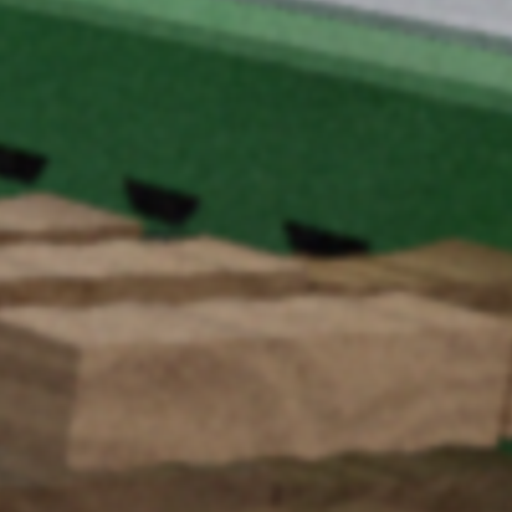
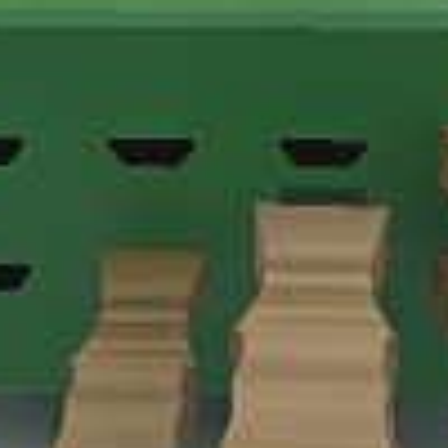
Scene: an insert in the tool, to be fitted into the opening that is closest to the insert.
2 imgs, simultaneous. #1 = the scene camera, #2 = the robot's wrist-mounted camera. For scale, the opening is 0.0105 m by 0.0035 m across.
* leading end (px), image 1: (201, 251)
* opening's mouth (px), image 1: (324, 248)
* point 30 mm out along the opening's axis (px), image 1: (62, 256)
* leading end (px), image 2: (323, 197)
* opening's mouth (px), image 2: (323, 154)
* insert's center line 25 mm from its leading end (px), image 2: (317, 292)
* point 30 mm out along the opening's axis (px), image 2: (335, 256)
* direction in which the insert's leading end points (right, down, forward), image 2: [0.09, -0.36, 0.93]
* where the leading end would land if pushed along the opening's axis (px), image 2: (319, 154)
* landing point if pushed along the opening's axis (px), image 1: (320, 247)
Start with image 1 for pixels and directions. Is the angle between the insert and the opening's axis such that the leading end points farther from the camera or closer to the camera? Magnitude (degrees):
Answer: 3 deg closer
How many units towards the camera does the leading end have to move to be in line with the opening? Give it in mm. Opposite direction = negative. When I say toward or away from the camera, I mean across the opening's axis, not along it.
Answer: 0.5
